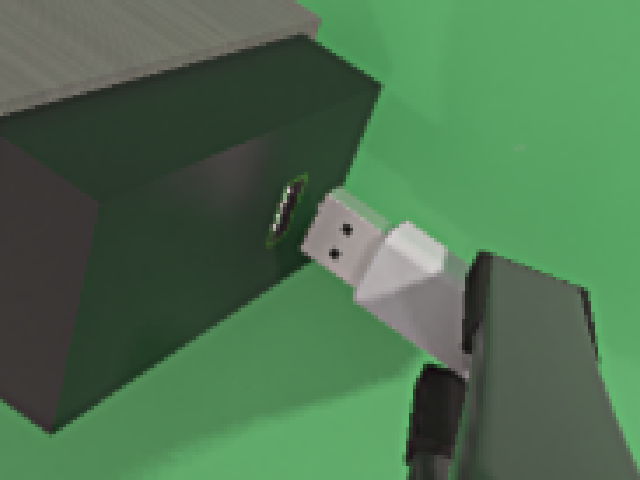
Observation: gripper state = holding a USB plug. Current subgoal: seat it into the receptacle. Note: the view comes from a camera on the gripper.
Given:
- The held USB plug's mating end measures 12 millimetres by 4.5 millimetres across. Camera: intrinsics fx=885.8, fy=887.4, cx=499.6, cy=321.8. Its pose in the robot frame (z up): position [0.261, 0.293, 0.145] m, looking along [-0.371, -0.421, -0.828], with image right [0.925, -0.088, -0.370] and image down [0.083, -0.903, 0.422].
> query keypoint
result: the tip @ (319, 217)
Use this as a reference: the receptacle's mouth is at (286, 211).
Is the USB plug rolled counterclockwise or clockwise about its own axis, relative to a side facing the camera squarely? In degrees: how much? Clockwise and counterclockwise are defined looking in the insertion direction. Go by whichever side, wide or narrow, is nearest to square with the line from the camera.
Counterclockwise, 32.2°
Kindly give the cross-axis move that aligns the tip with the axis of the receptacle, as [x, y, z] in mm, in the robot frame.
[-1.9, -3.0, -1.3]
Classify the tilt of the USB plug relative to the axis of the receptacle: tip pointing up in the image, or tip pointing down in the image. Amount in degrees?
Up, 1.7°
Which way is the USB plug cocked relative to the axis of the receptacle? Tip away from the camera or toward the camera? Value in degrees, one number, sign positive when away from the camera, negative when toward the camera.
-2.9
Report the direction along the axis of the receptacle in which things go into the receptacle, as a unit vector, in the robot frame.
[-0.85, 0.53, 0.00]
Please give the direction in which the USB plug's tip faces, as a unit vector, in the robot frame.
[-0.82, 0.57, 0.02]
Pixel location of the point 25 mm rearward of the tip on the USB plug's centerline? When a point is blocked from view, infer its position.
(441, 304)
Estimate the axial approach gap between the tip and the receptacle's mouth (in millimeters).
6.5 mm
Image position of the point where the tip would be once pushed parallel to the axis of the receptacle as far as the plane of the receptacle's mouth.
(287, 196)
